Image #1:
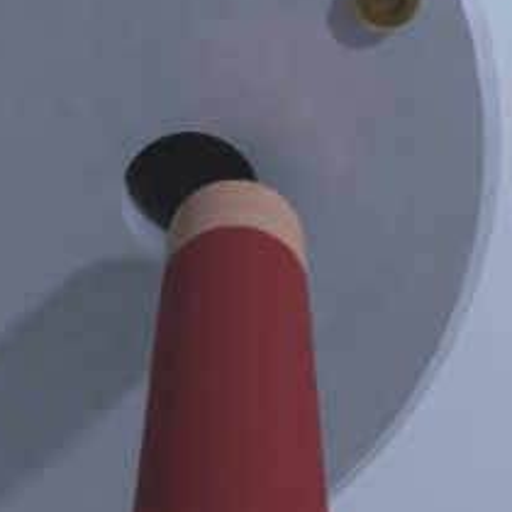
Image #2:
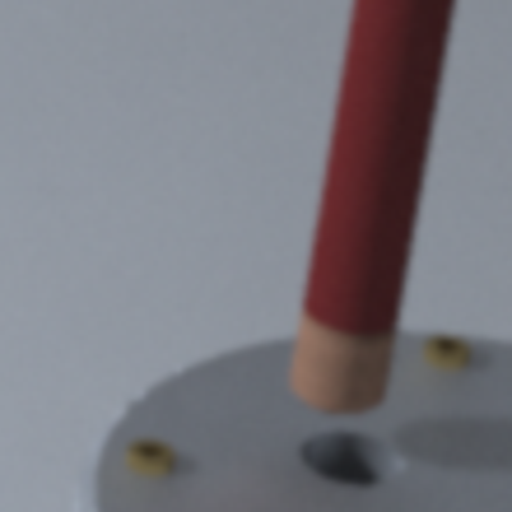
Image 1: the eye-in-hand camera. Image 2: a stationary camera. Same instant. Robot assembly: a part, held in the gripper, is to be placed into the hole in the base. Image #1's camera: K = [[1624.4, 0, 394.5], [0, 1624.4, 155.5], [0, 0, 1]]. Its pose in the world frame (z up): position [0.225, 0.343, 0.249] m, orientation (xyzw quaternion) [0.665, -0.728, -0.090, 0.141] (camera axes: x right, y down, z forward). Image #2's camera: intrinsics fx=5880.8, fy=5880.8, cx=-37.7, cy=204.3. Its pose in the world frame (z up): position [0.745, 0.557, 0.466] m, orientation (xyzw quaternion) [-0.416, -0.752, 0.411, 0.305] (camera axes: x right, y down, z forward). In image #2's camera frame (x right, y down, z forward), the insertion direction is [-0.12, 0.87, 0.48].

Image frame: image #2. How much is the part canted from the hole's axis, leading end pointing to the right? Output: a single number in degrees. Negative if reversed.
0
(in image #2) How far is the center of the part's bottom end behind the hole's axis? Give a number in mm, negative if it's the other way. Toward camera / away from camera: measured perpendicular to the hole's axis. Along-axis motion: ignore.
3.1
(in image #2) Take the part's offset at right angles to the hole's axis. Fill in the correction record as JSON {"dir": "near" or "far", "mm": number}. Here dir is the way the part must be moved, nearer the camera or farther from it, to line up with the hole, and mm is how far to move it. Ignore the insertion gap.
{"dir": "near", "mm": 3.1}
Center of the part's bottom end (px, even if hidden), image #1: (235, 239)
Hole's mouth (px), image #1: (190, 197)
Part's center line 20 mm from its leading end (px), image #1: (233, 339)
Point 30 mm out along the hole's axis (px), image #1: (176, 342)
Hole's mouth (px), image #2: (351, 458)
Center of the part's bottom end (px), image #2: (336, 394)
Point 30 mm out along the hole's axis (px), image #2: (389, 238)
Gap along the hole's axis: 6.5 mm
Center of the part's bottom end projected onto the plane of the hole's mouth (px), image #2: (328, 441)
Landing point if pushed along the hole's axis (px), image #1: (236, 213)
